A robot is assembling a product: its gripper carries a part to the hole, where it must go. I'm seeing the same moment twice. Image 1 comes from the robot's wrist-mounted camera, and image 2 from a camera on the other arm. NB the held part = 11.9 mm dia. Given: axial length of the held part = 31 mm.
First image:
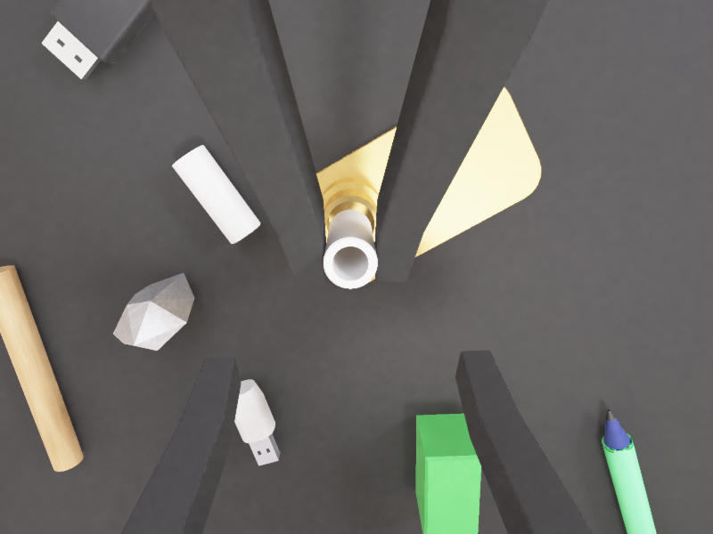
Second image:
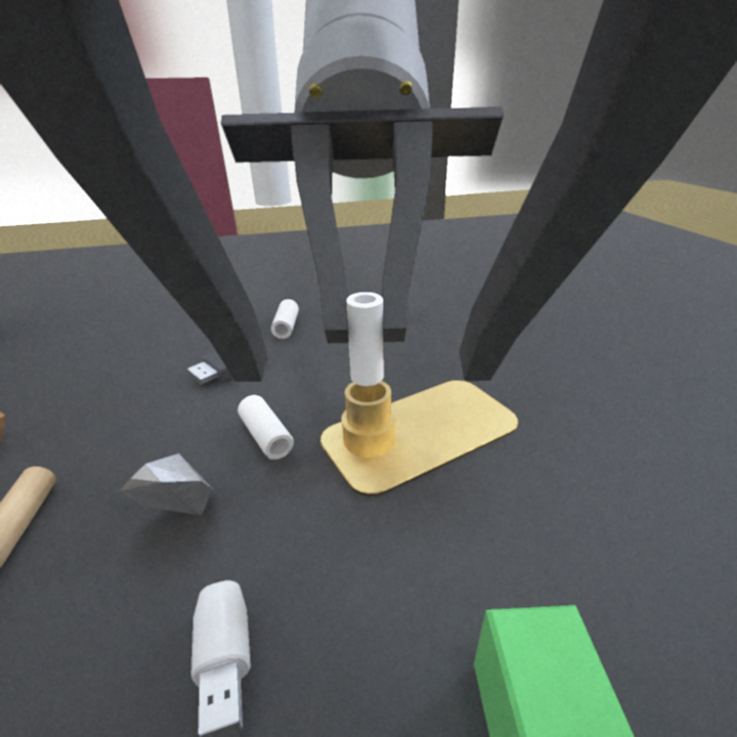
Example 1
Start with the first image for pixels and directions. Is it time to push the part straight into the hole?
Yes. It's lined up and straight, so guide it straight in.
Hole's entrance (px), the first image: (350, 225)
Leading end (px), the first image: (350, 230)
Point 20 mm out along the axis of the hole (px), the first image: (351, 242)
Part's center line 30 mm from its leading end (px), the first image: (350, 263)
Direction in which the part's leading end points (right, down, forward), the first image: [-0.01, -0.31, 0.95]
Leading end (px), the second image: (367, 376)
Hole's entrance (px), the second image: (367, 391)
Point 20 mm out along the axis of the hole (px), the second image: (366, 344)
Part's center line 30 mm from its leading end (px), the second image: (364, 300)
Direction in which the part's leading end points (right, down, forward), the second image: [0.02, 0.85, 0.53]
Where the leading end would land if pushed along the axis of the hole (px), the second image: (367, 391)
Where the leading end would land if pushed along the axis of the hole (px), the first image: (350, 225)
